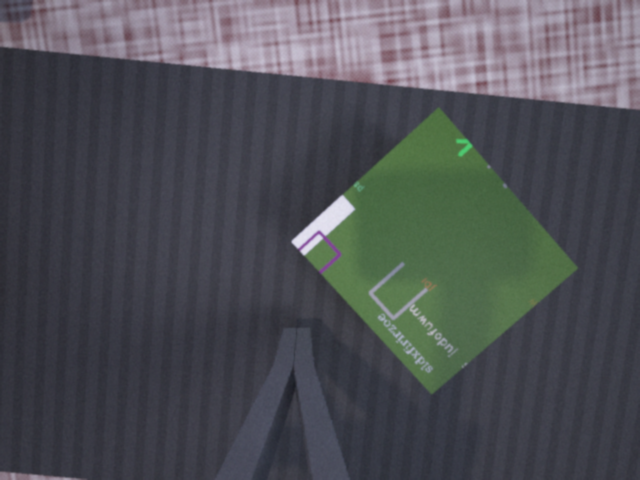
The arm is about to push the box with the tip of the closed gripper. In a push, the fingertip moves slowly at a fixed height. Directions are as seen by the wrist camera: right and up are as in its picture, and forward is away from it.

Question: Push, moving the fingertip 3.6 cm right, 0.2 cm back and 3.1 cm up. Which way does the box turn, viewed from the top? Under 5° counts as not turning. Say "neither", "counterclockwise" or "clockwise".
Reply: neither

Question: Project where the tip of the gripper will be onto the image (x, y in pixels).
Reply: (381, 270)

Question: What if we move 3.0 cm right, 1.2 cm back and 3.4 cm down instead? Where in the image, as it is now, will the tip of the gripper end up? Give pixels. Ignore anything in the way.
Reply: (369, 437)

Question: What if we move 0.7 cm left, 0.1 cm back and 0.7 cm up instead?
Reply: (280, 325)
